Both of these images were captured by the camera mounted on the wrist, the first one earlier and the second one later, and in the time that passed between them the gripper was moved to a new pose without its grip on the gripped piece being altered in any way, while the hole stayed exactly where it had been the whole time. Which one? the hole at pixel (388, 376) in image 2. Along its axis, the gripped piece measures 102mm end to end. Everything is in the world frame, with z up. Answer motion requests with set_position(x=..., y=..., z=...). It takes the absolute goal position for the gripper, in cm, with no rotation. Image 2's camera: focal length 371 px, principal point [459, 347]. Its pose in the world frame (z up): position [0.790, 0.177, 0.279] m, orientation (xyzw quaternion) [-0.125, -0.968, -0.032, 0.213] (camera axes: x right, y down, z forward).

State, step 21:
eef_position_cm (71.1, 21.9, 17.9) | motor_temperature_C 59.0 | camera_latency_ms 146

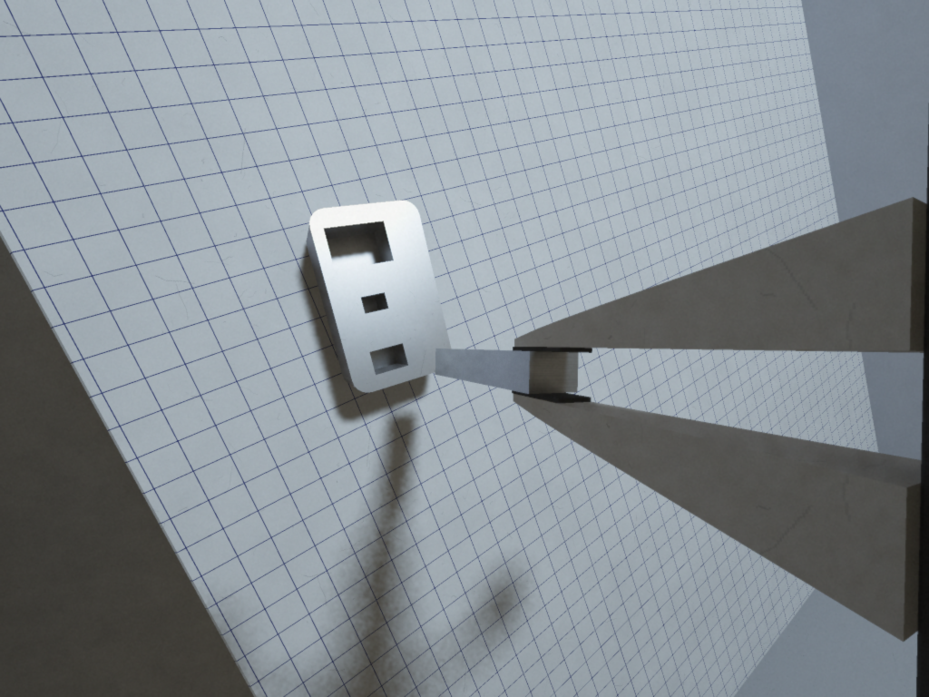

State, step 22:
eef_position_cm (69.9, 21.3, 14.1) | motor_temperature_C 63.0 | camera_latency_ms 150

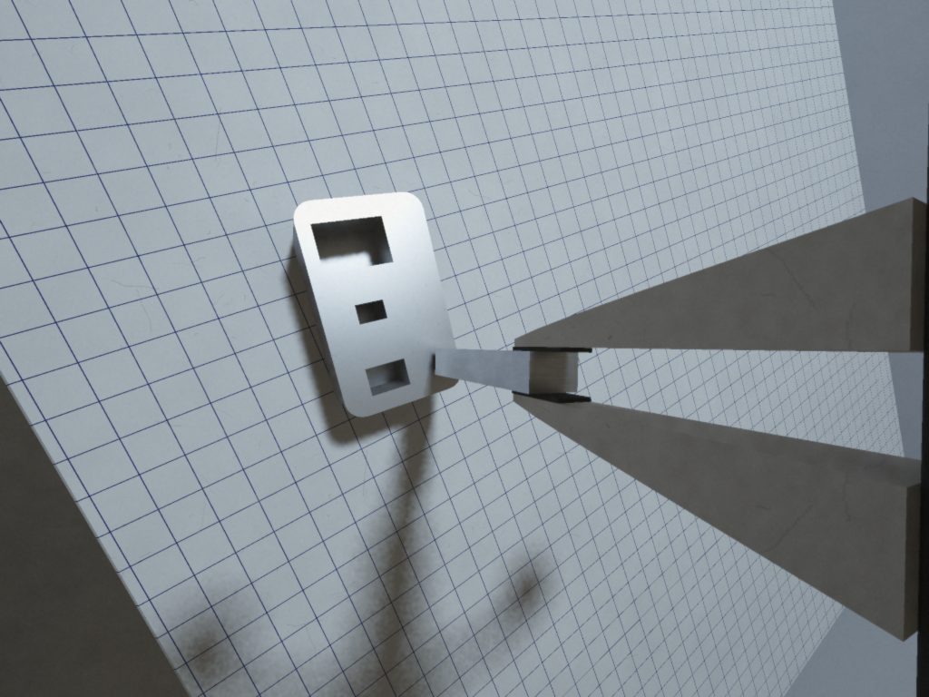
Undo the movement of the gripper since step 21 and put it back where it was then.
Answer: set_position(x=71.1, y=21.9, z=17.9)

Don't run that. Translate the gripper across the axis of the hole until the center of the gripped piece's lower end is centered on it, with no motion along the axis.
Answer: set_position(x=74.1, y=21.1, z=14.1)
